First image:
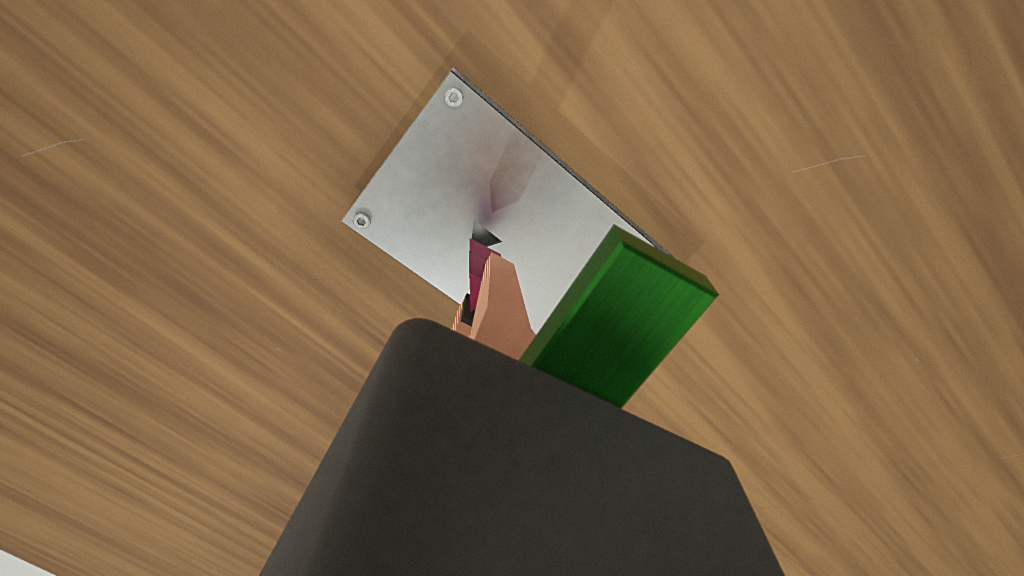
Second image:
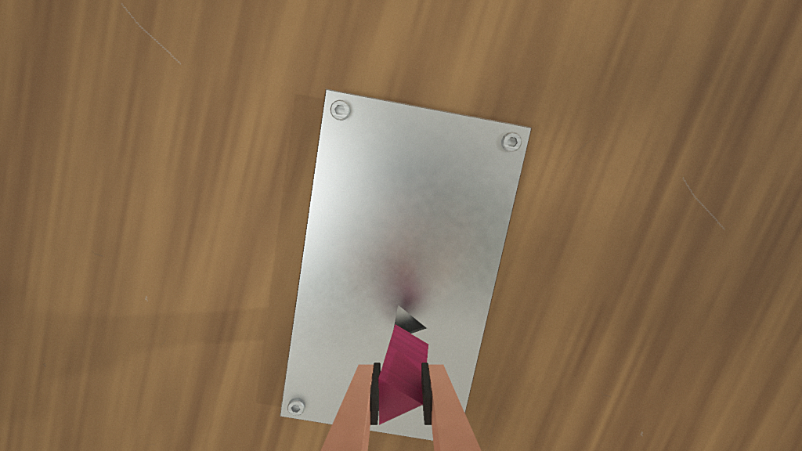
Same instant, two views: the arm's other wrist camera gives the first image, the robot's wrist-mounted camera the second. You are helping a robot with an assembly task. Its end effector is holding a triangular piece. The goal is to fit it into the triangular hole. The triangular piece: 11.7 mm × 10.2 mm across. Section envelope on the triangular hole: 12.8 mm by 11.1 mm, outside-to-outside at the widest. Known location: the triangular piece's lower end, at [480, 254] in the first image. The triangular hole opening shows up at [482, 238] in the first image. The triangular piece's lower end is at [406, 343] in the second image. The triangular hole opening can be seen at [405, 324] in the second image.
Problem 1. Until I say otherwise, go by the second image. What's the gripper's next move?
Tilt the triangular piece's rear end 6.1 degrees right, pivoting on its tip. Twist it 10.2 degrees clockwise, as seen from its rear end. Then guide it straight in.
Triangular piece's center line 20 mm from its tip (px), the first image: [481, 277]
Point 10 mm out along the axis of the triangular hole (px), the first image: [480, 249]
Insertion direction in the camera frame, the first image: [0.00, -0.47, 0.88]
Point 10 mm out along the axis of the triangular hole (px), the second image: [405, 338]
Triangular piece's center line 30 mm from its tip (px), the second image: [393, 400]
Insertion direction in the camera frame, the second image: [0.00, -0.19, 0.98]
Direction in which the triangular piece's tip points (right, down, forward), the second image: [0.11, -0.17, 0.98]
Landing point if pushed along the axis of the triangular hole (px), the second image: [405, 324]
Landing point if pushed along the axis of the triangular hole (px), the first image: [482, 238]
